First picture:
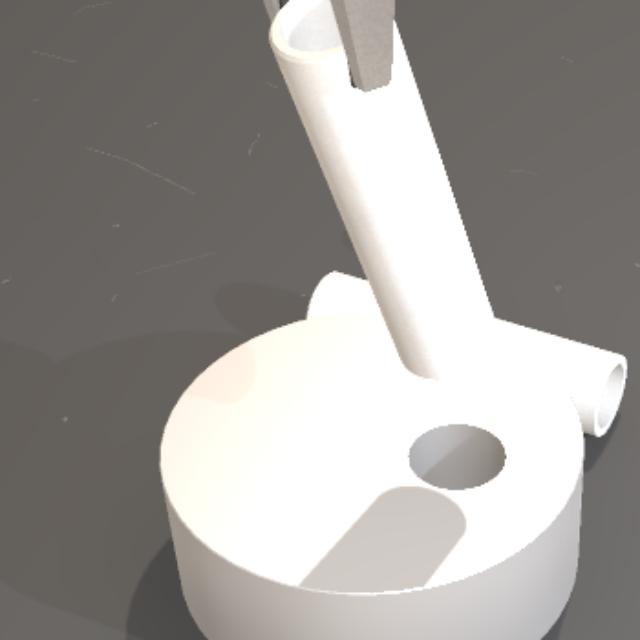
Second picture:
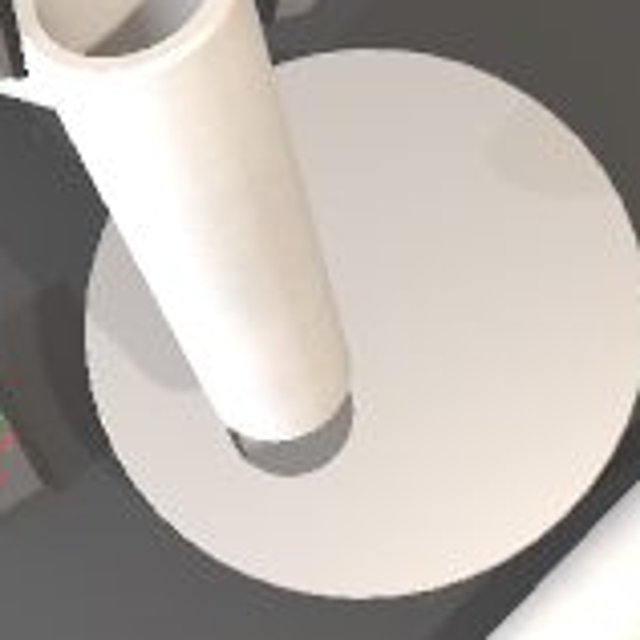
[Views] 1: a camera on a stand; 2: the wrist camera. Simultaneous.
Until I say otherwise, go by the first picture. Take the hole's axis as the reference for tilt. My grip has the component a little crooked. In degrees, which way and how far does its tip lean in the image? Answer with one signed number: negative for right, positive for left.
-13°
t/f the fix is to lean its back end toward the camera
false
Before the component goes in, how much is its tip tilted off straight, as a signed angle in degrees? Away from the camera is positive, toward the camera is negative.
+9°
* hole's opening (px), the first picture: (457, 456)
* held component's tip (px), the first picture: (447, 340)
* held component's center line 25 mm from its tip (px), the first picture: (420, 266)
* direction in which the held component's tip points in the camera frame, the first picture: [0.23, 0.55, 0.80]
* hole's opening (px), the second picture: (289, 412)
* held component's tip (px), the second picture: (278, 373)
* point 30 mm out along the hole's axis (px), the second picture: (274, 388)
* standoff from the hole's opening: 36 mm
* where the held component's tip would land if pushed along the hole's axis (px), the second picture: (295, 404)
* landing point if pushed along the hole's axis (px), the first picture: (450, 454)
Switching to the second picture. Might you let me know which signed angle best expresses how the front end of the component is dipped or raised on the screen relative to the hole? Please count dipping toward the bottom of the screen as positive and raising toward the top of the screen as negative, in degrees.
+16°
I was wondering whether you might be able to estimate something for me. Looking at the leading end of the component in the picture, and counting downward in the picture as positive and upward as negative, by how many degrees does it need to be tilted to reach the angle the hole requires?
-16°
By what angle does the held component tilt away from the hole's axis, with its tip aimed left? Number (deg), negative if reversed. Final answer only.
-4
